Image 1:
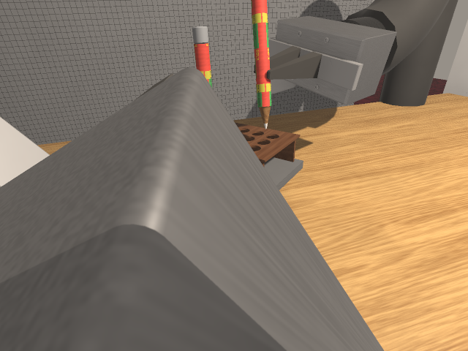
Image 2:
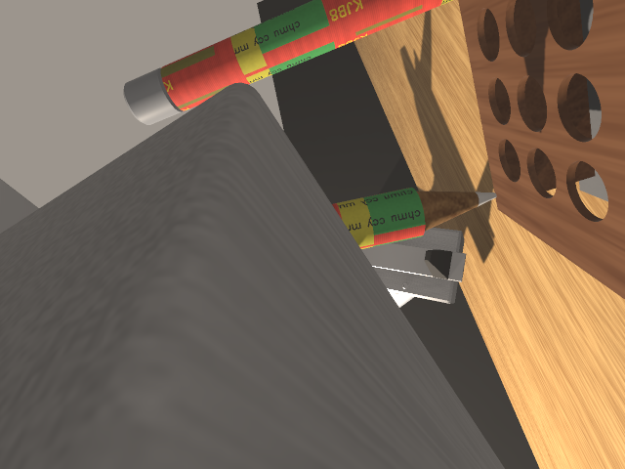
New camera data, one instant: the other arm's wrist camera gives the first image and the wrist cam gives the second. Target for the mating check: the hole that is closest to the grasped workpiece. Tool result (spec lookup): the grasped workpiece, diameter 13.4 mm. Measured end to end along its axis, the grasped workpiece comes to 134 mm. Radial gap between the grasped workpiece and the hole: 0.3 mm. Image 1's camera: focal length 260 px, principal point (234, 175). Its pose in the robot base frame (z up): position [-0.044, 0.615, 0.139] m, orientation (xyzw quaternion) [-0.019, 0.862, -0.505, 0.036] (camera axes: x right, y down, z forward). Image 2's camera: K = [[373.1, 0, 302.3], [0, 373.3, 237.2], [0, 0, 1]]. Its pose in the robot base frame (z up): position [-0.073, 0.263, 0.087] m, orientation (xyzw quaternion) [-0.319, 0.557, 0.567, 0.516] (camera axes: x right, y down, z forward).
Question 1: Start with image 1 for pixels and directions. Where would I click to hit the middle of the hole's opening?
(263, 142)

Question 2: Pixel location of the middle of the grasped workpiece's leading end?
(265, 128)

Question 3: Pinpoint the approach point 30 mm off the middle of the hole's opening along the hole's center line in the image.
(263, 112)

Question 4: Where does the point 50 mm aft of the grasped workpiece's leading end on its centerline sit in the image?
(262, 74)

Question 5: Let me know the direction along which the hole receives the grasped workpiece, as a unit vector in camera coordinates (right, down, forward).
[0.04, 0.87, 0.49]

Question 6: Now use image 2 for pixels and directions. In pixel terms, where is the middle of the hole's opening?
(540, 173)

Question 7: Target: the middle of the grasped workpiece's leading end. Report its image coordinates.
(495, 195)

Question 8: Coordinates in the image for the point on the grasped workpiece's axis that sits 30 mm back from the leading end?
(384, 218)

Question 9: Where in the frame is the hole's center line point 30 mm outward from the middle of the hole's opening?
(428, 209)

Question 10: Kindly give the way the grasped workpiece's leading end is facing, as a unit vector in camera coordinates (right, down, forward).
[0.98, -0.21, -0.01]

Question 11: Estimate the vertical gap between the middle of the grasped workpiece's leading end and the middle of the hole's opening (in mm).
13.1 mm

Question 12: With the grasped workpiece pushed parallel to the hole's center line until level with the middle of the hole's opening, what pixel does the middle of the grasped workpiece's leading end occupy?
(547, 178)

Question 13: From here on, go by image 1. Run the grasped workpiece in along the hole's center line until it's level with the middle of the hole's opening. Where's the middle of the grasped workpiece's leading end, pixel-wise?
(265, 141)

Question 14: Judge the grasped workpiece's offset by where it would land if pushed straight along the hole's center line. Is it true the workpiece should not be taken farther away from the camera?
Yes

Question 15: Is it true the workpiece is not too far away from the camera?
No

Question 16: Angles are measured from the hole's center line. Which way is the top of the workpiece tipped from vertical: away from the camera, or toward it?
away

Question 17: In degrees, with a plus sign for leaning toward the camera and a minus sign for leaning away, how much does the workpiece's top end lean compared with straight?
-11°

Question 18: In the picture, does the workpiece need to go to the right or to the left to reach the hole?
It needs to go to the left.

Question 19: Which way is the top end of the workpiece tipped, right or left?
It's tipped left.

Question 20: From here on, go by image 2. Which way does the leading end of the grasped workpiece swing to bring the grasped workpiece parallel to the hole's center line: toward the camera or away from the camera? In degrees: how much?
Toward, 10°

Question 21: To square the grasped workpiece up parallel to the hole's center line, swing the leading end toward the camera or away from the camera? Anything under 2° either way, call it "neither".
Toward

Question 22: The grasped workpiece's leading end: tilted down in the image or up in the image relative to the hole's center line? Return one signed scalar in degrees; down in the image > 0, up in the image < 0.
6

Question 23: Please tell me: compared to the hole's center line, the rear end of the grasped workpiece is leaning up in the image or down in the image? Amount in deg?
Up, 6°
